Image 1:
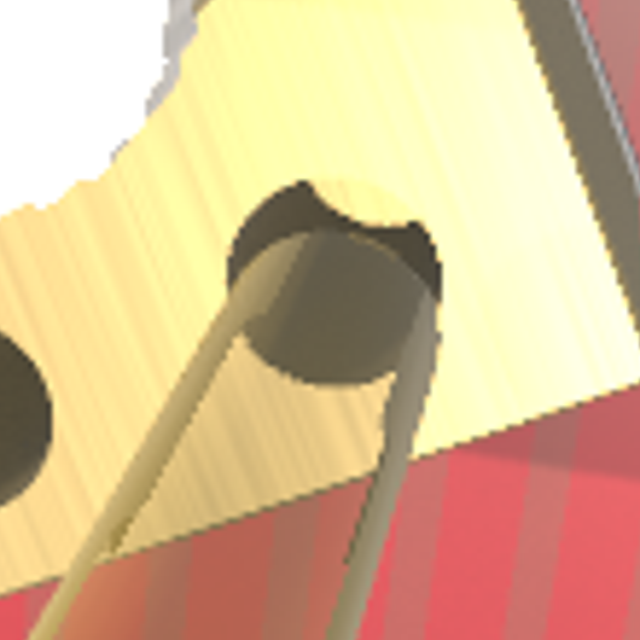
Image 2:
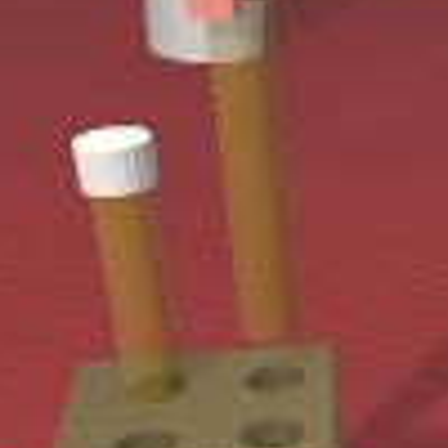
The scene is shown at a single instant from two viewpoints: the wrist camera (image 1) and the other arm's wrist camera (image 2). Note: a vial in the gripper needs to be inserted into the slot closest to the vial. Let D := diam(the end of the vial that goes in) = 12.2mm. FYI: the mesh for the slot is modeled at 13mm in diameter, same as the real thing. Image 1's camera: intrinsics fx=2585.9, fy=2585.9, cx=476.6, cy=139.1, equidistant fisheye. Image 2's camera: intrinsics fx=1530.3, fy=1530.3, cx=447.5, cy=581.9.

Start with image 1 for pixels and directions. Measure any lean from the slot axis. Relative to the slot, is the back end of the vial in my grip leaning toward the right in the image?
No

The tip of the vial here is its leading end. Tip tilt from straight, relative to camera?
3° toward the camera.

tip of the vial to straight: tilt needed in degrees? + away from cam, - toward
+3°

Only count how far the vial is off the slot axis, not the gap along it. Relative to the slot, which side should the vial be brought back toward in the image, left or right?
Left

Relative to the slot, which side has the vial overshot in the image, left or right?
Right

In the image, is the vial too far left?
No
